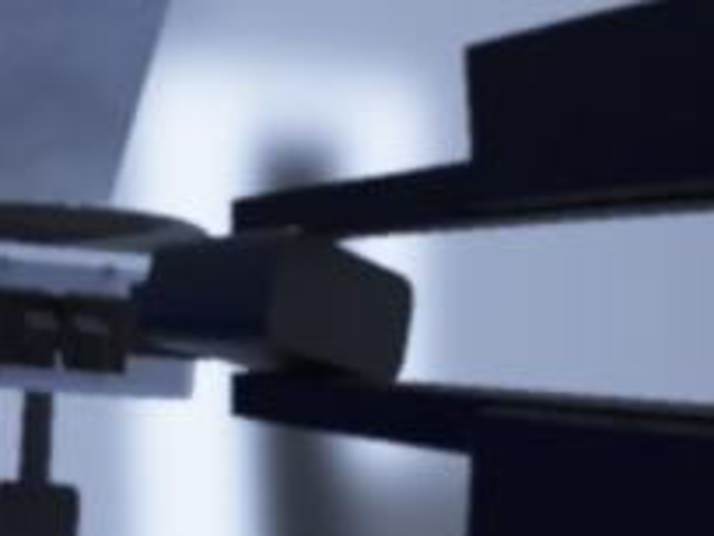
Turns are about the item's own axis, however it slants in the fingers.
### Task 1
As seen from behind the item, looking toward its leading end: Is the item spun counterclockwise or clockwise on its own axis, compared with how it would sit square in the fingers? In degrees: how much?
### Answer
clockwise, 14°
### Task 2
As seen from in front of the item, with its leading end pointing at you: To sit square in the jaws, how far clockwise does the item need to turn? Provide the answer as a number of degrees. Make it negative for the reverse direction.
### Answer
14
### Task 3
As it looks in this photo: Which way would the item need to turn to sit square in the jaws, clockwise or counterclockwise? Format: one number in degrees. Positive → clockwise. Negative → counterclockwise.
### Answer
-14
